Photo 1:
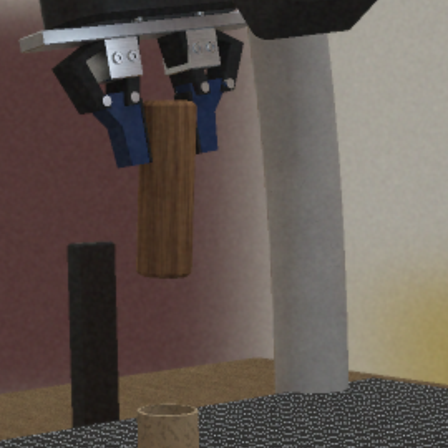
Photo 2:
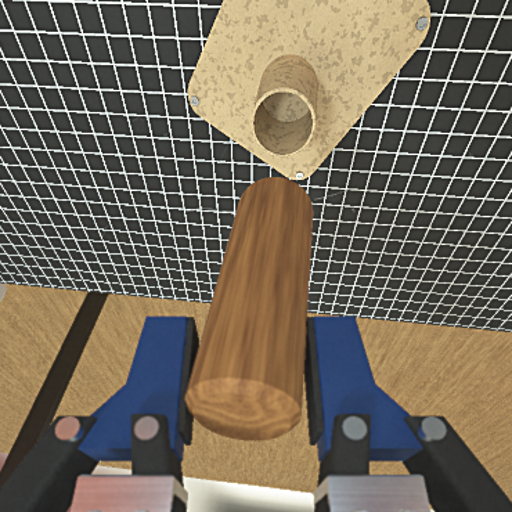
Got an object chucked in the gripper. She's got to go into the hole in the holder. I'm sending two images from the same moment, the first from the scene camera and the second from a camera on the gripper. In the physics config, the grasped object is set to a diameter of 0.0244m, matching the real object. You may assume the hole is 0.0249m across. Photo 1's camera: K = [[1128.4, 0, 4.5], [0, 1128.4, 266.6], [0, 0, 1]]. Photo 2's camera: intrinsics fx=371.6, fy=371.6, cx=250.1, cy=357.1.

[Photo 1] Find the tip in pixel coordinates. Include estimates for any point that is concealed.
(163, 275)

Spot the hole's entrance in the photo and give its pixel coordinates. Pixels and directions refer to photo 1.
(167, 409)

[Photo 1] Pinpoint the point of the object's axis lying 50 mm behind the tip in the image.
(166, 162)

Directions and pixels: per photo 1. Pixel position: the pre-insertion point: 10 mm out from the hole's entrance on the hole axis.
(166, 387)

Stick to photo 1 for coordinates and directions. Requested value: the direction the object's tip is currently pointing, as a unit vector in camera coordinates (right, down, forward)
[-0.01, 0.99, 0.12]

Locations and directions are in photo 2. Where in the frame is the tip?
(275, 210)

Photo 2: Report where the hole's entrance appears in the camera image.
(282, 125)

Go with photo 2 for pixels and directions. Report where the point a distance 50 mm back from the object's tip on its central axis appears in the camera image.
(256, 324)

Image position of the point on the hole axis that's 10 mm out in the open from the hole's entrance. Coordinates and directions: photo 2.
(280, 137)

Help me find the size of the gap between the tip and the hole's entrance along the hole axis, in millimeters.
60.8 mm

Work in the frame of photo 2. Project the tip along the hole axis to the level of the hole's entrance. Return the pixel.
(289, 118)

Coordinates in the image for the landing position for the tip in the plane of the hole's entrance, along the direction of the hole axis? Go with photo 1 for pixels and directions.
(166, 411)

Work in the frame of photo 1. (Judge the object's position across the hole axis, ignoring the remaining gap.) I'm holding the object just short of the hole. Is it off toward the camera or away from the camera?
It's off toward the camera.

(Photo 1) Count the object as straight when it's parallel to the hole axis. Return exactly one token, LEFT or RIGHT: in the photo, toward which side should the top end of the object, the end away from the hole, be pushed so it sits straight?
LEFT

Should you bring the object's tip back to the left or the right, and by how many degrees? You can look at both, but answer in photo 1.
The right, 3°

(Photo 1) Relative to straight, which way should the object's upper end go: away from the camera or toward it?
Its upper end should go away from the camera.
